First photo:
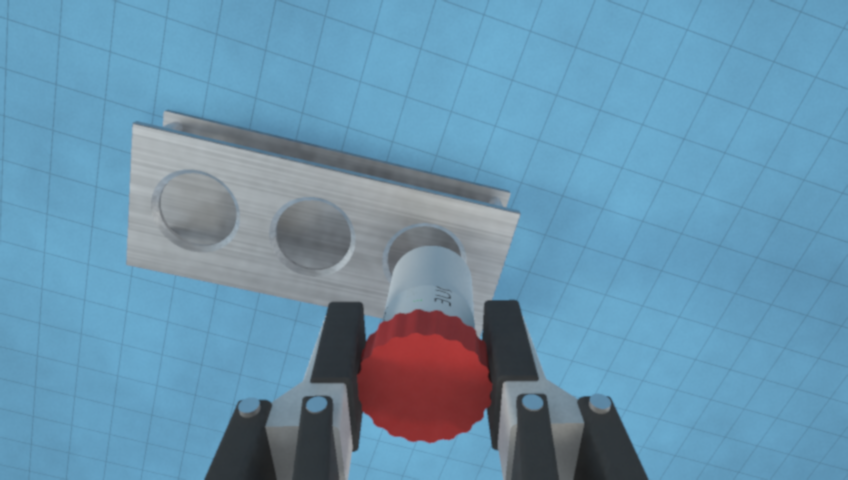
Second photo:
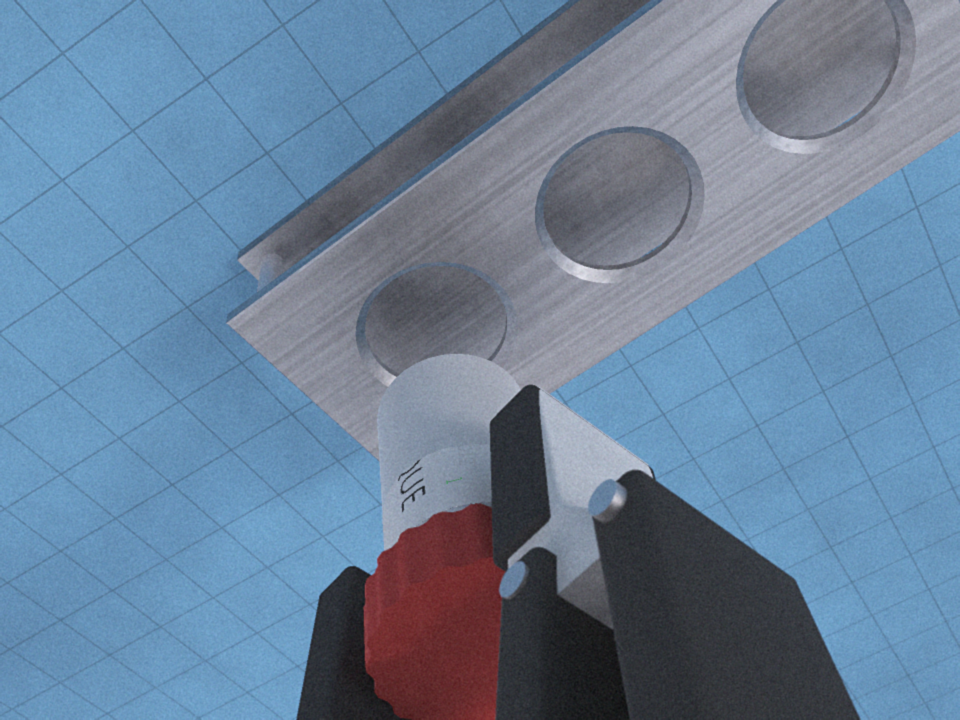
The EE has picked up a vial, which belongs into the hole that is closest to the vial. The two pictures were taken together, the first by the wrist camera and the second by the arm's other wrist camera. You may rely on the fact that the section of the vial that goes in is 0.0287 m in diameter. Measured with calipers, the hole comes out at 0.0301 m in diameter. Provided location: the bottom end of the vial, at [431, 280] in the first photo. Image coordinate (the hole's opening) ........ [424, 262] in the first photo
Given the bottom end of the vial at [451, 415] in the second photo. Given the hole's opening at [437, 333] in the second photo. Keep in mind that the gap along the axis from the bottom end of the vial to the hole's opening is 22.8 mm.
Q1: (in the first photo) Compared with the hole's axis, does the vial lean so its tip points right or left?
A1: right
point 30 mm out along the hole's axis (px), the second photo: [449, 421]
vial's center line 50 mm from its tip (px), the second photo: [482, 599]
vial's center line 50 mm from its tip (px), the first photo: [425, 366]
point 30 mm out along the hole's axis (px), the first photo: [425, 298]
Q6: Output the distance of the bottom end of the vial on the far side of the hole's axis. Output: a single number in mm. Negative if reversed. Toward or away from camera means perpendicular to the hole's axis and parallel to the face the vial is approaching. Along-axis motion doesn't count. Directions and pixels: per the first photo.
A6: -3.3
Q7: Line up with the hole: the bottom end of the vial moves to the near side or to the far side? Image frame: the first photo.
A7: far side
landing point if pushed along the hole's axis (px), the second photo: [442, 349]
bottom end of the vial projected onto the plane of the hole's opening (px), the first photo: [430, 255]
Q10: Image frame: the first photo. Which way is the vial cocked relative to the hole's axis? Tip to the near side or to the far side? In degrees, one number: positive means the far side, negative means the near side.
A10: -2
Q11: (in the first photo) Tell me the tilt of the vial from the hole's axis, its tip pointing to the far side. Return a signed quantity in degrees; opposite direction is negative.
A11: -2
